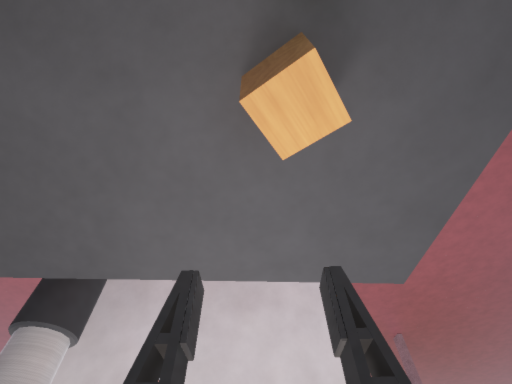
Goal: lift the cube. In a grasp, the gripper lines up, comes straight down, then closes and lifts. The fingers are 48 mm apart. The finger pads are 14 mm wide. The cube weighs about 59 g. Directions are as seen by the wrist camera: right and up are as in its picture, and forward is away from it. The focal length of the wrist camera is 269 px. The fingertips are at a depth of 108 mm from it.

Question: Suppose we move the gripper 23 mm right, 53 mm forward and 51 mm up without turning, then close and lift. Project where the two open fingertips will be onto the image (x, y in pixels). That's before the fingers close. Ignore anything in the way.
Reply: [257, 166] and [337, 163]

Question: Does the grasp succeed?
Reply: No

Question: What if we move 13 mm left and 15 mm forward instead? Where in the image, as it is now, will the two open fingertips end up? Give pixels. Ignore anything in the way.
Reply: [180, 269] and [285, 266]
